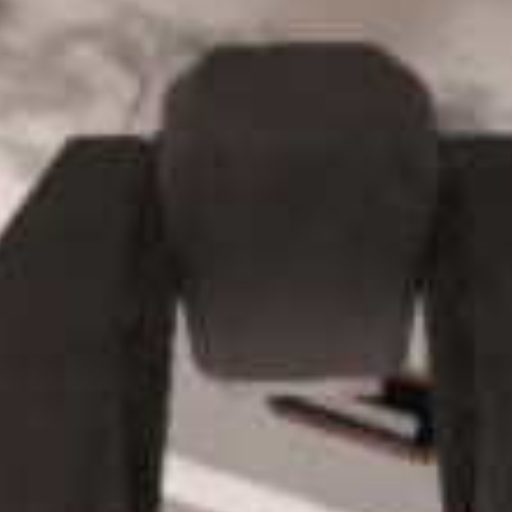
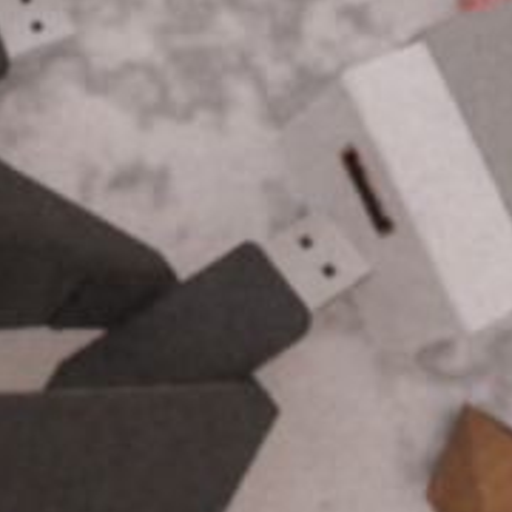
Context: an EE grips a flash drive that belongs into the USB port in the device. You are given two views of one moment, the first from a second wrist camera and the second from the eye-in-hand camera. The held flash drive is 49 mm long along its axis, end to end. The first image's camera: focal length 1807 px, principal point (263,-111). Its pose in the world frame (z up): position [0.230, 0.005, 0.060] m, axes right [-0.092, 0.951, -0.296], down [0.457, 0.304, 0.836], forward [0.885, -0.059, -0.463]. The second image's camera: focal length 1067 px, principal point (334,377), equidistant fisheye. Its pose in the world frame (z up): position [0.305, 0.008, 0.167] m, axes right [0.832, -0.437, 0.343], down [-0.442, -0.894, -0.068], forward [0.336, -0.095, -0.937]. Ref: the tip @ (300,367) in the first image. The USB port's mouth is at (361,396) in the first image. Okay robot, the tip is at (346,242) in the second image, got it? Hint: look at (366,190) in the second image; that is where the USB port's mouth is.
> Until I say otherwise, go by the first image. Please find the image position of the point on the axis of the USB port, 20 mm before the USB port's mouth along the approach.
(402,335)

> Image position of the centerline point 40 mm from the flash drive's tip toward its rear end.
(298,164)

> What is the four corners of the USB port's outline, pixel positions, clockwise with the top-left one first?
(294,339), (447,390), (430,454), (275,402)

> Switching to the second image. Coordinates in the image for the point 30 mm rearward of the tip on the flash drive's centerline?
(173,357)

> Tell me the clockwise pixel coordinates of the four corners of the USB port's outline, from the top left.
(341,156), (354,147), (392,226), (378,233)

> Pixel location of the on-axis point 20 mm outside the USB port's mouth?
(249,245)

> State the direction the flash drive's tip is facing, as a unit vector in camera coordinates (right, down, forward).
[0.78, -0.55, 0.30]

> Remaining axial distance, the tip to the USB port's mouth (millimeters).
7 mm

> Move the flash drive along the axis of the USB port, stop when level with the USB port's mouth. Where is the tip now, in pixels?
(386,223)

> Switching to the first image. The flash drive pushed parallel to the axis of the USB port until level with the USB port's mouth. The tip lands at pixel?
(290,387)

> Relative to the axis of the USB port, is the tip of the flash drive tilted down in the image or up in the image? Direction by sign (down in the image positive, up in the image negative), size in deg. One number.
4

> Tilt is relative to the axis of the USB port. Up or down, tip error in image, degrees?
Down 4°

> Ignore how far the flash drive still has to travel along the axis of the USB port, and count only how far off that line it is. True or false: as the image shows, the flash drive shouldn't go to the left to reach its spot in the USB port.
True

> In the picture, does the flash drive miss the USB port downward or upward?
It misses upward in the picture.

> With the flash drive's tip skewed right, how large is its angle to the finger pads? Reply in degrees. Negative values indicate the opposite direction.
0

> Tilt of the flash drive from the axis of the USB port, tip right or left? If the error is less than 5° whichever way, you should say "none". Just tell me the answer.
Right

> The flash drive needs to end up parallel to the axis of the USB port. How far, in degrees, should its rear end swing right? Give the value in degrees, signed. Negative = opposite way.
6

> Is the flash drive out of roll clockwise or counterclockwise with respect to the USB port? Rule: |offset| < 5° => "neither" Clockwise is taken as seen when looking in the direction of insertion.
Counterclockwise

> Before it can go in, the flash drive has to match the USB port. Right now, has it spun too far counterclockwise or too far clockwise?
counterclockwise

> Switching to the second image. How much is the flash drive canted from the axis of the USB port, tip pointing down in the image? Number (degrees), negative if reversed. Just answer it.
-7
